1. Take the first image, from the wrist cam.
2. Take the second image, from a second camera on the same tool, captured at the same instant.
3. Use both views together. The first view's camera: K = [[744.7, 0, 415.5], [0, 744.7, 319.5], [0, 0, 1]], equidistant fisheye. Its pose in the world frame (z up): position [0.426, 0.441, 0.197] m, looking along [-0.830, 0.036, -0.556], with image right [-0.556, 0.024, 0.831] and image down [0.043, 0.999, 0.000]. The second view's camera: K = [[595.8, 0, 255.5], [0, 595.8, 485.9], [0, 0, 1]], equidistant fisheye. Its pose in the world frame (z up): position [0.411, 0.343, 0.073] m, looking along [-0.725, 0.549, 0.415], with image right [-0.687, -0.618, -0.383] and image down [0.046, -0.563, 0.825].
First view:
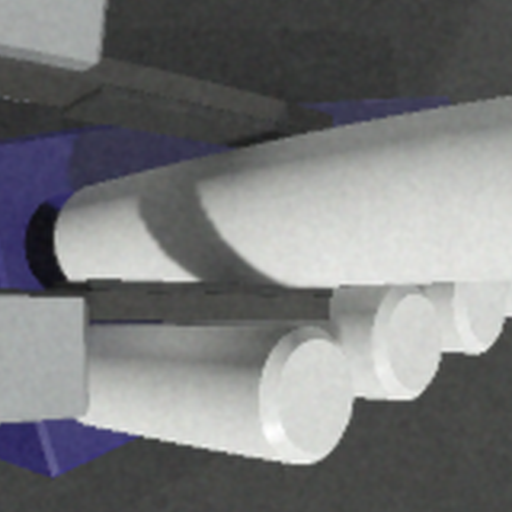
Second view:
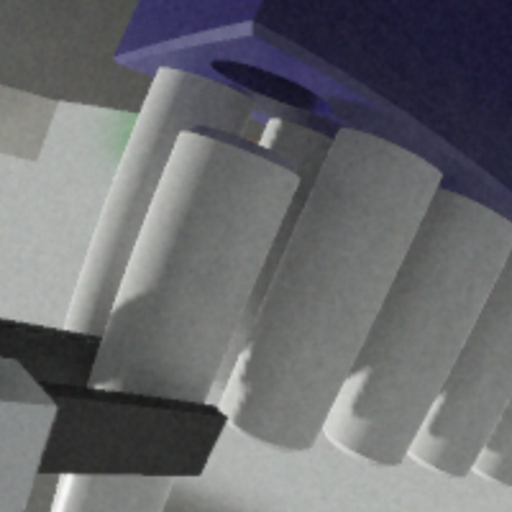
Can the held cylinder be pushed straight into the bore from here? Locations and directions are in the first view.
Yes. It's lined up and straight, so push it straight in.
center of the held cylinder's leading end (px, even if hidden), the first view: [97, 240]
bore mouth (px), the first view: [70, 244]
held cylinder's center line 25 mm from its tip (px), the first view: [168, 229]
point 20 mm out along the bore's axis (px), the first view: [119, 237]
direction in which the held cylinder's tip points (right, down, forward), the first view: [-0.83, 0.00, 0.56]
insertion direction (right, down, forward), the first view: [-0.83, 0.00, 0.56]
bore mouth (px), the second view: [271, 86]
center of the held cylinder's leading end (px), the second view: [245, 144]
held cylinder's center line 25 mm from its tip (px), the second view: [192, 270]
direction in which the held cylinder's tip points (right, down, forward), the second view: [0.39, -0.83, -0.41]
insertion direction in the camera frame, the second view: [0.38, -0.83, -0.42]
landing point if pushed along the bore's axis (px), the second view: [271, 86]
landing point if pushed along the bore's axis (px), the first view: [70, 245]
